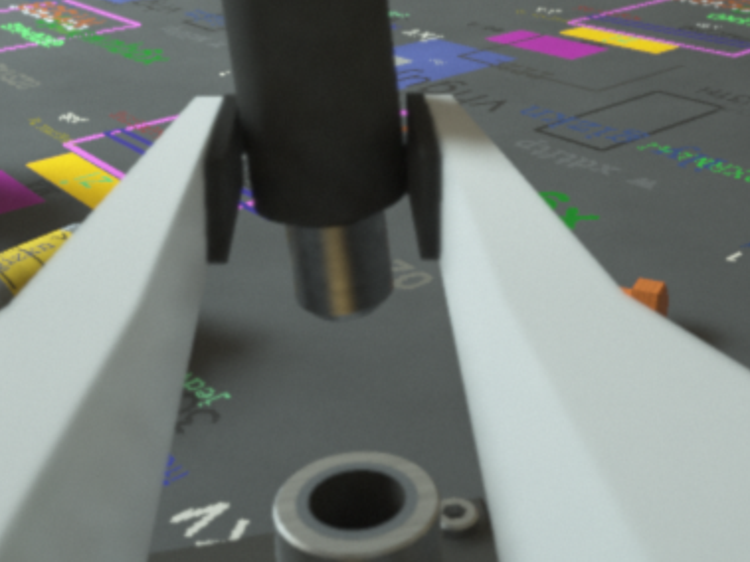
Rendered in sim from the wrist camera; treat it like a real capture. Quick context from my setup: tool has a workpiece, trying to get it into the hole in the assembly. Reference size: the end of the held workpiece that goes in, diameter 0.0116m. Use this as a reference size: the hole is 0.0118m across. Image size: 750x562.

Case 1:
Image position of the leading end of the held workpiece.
[346, 304]
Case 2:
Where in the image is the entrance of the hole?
[356, 499]
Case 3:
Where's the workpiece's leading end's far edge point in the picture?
[345, 289]
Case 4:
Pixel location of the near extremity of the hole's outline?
[358, 531]
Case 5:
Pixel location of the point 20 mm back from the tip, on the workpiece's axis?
[325, 144]
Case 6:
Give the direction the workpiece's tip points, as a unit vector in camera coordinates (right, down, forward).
[0.11, 0.96, 0.25]
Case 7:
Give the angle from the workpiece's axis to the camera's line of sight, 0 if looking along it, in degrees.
63 deg
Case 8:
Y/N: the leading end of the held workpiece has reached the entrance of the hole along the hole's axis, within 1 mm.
No
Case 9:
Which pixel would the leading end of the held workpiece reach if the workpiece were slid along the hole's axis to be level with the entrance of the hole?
[356, 479]
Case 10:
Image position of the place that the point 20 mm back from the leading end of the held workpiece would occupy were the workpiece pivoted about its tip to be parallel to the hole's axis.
[337, 142]
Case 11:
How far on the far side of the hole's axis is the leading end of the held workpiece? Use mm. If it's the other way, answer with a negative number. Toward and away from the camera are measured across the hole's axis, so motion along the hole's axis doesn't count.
3.8
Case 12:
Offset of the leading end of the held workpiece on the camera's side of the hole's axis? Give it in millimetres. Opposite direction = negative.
-3.8
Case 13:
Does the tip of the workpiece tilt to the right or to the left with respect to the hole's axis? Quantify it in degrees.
Right, 4 deg
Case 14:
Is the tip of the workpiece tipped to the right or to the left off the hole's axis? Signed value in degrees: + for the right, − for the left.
4
